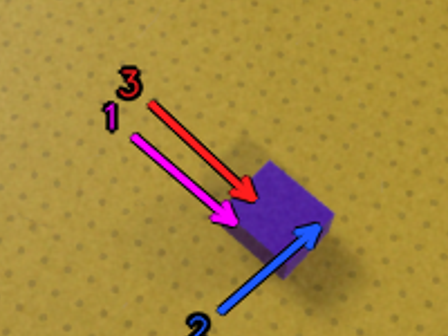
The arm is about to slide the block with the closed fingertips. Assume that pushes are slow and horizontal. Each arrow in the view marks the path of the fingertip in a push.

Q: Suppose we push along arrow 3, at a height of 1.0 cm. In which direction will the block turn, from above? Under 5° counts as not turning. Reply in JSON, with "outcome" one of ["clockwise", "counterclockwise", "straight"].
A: {"outcome": "straight"}
